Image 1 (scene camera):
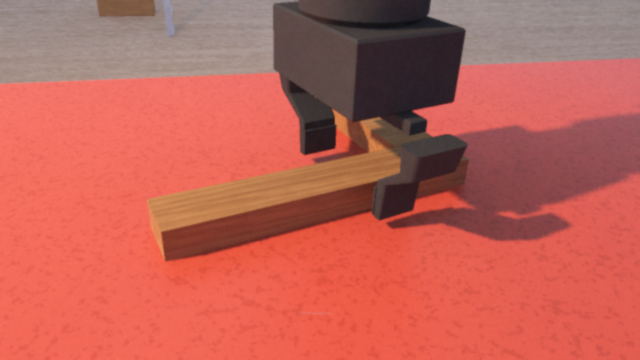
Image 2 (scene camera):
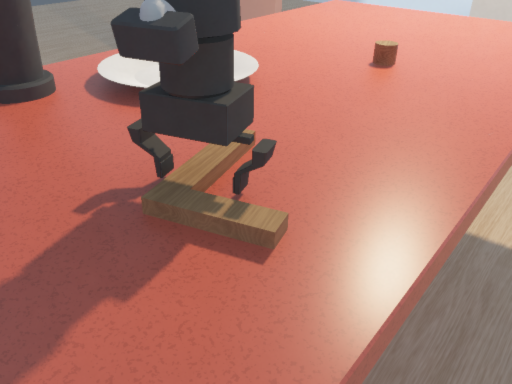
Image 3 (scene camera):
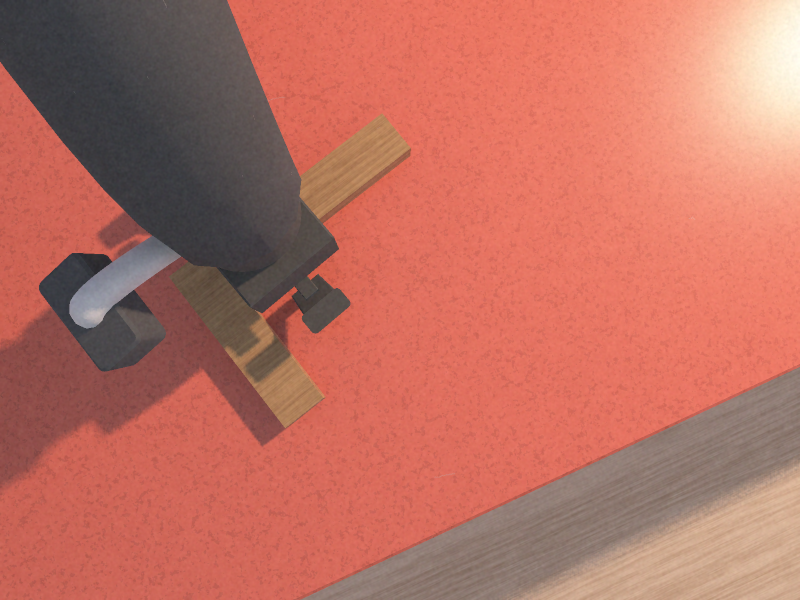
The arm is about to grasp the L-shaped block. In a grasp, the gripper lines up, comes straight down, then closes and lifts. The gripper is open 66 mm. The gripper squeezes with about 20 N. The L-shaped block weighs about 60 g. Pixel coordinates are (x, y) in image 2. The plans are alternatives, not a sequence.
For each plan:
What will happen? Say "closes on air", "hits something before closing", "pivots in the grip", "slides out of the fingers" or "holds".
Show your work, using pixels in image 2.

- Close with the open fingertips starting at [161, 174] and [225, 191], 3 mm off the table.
Way in: clear.
The fingers overlap it by 12 mm from their tips.
Width at the pads: 28 mm
Once gripped, the pads press on it head-on.
Weight: about 60 g
Center of mass: [213, 182], 19 mm horizontally from the middle of where it's gripped
The pads can hold that.
Answer: holds

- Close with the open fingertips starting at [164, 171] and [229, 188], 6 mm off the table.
Way in: clear.
The fingers overlap it by 9 mm from their tips.
Width at the pads: 28 mm
Once gripped, the pads press on it head-on.
Weight: about 60 g
Center of mass: [213, 182], 19 mm horizontally from the middle of where it's gripped
The pads can hold that.
Answer: holds

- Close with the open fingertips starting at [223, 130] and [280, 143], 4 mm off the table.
Way in: clear.
The fingers overlap it by 11 mm from their tips.
Width at the pads: 27 mm
Once gripped, the pads press on it head-on.
Weight: about 60 g
Center of mass: [213, 182], 103 mm horizontally from the middle of where it's gripped
The pads can hold that.
Answer: holds
